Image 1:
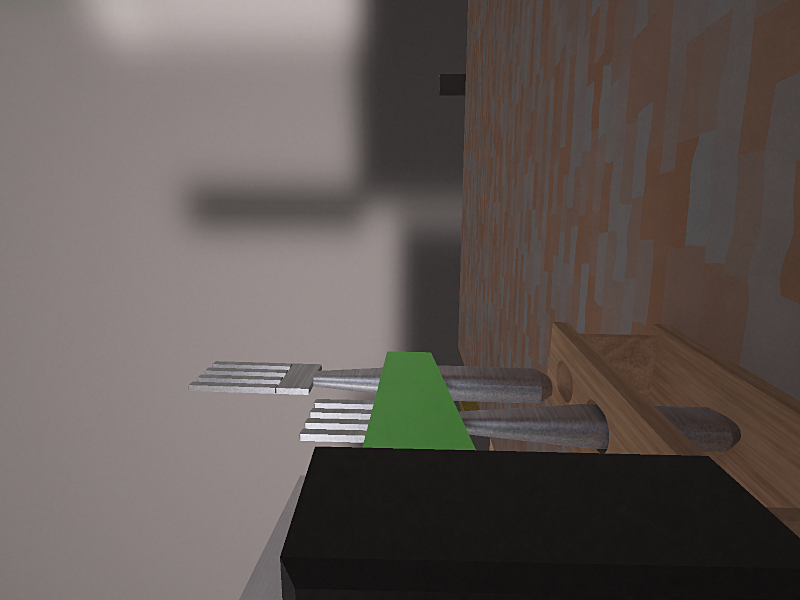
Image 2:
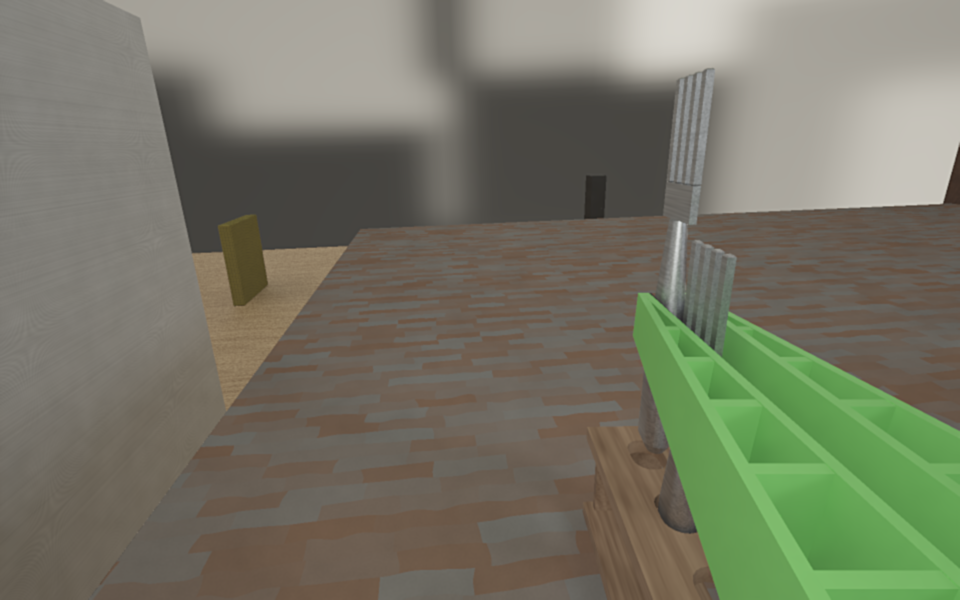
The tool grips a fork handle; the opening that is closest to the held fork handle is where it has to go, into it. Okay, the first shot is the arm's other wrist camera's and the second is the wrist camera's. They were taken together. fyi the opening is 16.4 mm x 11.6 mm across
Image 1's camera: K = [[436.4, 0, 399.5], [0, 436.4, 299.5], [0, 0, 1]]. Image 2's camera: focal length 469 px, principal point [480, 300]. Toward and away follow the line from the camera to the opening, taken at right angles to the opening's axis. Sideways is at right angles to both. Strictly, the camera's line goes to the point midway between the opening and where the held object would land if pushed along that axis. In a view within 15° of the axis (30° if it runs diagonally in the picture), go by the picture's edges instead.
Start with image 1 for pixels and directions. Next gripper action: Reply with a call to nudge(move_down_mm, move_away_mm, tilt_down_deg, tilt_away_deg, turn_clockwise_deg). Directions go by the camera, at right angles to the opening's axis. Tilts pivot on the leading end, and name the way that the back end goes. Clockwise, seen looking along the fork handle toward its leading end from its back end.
nudge(-1.6, 3.9, 1, 0, 0)
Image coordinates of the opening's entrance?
[564, 381]
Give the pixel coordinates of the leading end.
[548, 385]
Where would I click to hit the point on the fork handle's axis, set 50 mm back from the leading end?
[392, 381]
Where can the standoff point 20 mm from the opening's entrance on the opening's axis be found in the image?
[502, 379]
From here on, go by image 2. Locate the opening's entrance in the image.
[646, 454]
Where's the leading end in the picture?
[653, 446]
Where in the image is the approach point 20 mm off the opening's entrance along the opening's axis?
[652, 403]
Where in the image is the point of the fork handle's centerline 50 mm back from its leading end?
[669, 304]
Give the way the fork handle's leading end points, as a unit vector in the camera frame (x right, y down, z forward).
[0.02, 0.95, 0.30]
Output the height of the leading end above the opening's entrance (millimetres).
6.2 mm
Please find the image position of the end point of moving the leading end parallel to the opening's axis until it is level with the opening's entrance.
[651, 462]
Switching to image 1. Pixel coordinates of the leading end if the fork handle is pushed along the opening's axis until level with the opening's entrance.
[568, 386]
